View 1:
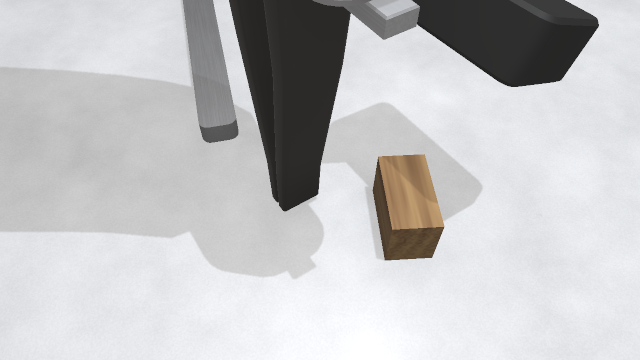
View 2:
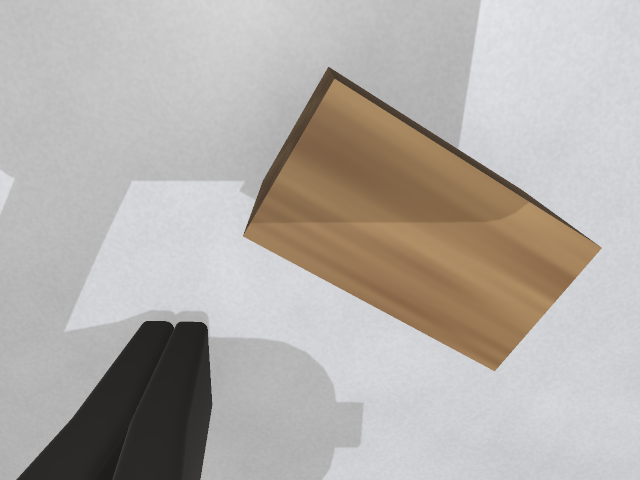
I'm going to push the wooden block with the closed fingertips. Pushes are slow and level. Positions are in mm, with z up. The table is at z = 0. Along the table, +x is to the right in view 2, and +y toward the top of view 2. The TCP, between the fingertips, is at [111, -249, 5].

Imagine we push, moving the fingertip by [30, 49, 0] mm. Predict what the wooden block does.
It slides, and turns clockwise by about 55° (seen from above).

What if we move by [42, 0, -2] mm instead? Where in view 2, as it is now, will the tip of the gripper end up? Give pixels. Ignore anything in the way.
[398, 359]

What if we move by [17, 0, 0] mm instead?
[271, 366]

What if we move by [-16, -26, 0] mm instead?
[112, 471]
